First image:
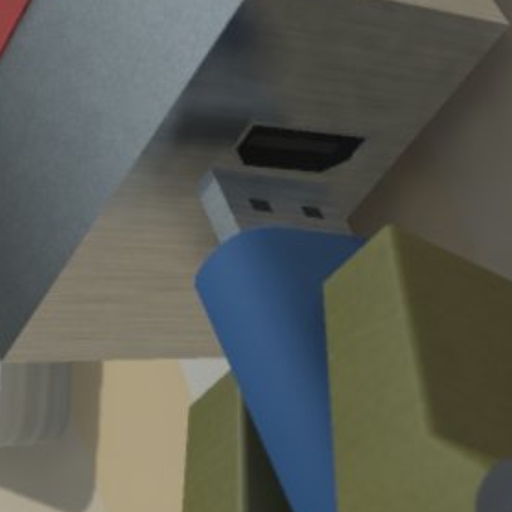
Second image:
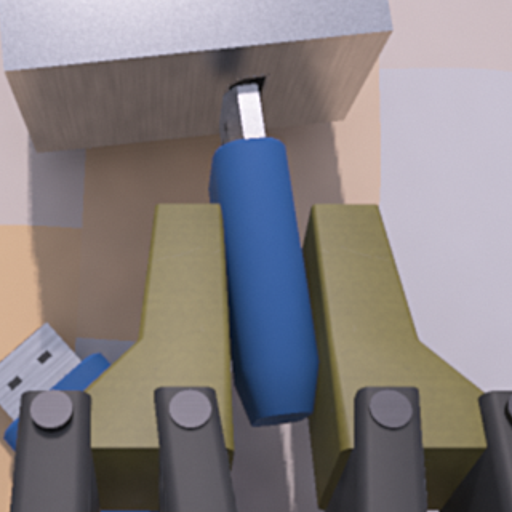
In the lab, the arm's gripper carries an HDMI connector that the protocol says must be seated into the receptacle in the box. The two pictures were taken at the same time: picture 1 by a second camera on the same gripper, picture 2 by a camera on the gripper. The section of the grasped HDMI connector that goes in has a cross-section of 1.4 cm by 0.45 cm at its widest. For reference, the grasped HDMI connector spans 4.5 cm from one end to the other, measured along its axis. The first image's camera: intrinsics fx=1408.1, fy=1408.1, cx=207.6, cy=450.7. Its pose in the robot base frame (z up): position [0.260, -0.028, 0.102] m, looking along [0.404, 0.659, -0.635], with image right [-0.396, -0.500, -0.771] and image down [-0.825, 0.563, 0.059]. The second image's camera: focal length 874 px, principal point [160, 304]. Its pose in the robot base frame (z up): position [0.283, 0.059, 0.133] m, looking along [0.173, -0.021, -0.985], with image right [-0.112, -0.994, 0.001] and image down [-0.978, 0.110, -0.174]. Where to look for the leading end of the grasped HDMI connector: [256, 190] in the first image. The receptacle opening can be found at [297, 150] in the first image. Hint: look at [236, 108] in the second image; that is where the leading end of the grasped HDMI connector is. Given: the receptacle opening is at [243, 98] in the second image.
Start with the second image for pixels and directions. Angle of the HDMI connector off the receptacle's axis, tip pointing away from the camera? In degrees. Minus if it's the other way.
+3.6
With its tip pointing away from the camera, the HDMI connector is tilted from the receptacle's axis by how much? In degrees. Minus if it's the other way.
+3.6
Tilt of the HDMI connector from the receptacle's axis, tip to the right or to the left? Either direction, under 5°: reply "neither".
neither
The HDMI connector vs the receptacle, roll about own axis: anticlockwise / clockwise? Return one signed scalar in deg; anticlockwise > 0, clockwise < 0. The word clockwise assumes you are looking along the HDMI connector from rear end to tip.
0.0
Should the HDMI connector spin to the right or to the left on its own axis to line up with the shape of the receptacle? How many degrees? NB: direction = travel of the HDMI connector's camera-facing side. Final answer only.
0.0°
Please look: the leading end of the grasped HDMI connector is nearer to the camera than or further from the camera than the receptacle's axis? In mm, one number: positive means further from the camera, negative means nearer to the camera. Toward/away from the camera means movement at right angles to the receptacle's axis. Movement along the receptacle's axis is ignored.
-5.9
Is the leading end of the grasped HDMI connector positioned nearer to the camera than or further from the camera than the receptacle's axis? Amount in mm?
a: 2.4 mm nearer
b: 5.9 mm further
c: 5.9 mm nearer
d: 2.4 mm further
c
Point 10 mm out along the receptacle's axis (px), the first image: [342, 229]
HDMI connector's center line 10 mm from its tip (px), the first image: [296, 273]
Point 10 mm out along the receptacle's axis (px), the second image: [252, 161]
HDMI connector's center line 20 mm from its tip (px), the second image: [255, 240]
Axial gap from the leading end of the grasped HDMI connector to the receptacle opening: 3.7 mm
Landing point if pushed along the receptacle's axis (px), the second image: [232, 83]
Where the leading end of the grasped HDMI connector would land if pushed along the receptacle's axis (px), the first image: [240, 161]
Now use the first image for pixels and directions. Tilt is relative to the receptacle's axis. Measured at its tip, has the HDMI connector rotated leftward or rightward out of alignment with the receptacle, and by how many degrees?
Rightward, 2.3°
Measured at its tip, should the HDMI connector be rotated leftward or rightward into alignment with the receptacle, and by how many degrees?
Leftward, 2.3°
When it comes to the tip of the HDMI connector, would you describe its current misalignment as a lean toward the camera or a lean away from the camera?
Away
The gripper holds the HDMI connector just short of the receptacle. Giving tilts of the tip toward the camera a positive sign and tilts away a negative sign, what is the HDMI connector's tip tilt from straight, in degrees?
-2.9°
